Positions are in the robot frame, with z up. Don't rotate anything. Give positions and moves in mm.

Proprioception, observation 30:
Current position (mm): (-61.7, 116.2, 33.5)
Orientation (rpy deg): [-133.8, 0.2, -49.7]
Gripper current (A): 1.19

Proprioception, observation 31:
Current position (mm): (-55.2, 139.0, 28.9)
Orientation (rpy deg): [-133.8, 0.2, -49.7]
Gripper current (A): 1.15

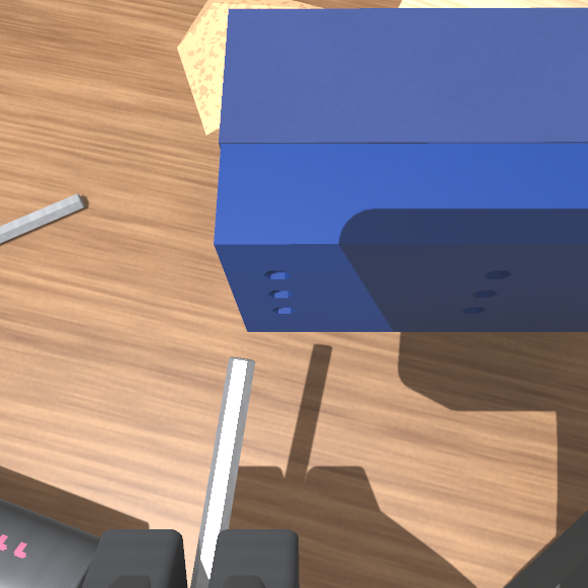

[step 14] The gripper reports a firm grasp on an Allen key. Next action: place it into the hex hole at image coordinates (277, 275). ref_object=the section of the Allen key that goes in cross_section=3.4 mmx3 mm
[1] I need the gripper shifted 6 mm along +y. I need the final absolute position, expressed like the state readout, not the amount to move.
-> (-55.2, 145.0, 28.9)
